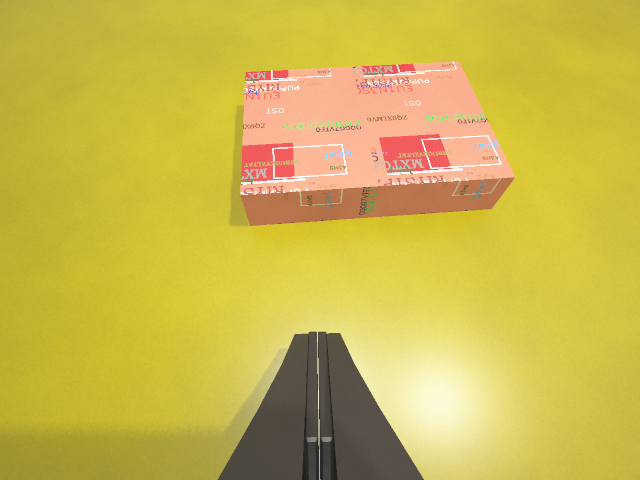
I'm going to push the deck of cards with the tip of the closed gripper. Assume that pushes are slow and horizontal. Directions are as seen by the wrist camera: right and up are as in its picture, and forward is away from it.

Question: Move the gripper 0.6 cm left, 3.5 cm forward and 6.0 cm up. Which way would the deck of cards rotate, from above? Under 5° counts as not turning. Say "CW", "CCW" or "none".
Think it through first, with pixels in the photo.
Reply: The push goes from [317, 356] to [301, 162].
In the photo, it goes mostly up.
The center of mass is at [362, 137]. Projected to the push's height, it's at [362, 142].
The push's line passes left of the center of mass.
Pushing up, left of the center of mass, turns it clockwise.
Answer: CW
